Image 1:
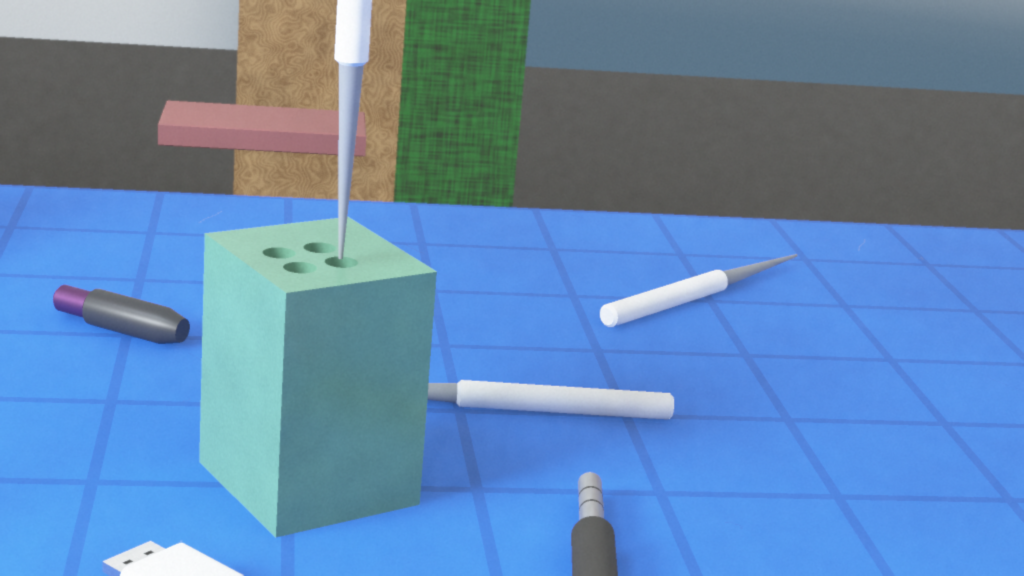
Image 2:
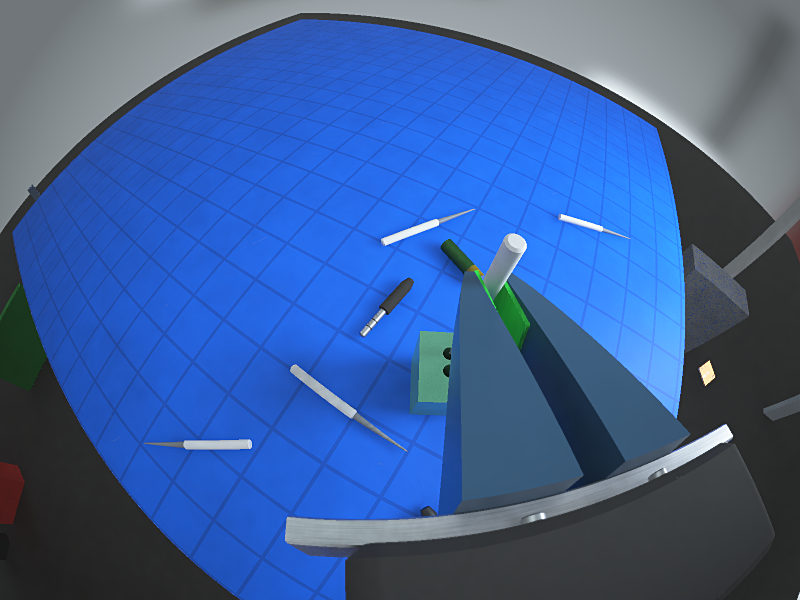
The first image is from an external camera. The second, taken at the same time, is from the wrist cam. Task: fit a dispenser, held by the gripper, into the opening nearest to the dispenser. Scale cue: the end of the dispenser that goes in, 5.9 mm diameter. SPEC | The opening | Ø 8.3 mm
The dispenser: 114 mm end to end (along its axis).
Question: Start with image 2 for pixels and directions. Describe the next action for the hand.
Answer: It's lined up and straight, so slide it straight in.
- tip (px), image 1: (340, 258)
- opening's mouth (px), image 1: (341, 262)
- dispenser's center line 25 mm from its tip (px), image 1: (346, 161)
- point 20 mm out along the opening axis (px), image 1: (345, 184)
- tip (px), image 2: (450, 353)
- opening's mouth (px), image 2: (449, 353)
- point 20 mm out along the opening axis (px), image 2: (456, 342)
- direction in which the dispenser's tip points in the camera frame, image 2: [-0.05, 0.46, 0.88]
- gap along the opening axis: 1.0 mm
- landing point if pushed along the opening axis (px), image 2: (449, 353)
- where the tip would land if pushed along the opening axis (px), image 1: (340, 262)
